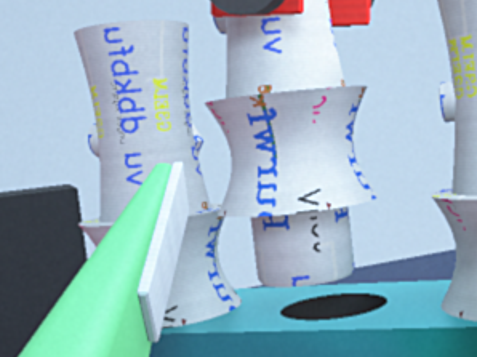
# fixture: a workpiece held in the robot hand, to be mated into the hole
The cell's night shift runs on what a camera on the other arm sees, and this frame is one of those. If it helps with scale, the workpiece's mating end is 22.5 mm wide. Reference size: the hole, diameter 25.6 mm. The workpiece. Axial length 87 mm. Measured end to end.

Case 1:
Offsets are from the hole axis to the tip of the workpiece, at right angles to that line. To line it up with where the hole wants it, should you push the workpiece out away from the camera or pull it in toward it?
Push out
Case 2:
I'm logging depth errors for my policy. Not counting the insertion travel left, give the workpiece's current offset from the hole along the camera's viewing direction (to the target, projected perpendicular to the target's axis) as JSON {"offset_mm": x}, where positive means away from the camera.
{"offset_mm": -3}
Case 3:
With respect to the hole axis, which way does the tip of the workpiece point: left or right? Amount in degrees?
0.0°
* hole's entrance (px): [333, 305]
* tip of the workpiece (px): [306, 276]
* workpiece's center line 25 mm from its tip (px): [294, 168]
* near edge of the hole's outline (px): [336, 319]
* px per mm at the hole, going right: 4.2
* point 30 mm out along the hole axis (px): [320, 179]
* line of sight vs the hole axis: 76.7°
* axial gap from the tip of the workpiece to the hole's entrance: 8 mm
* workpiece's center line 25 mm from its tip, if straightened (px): [294, 168]
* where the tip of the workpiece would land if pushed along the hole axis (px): [310, 311]
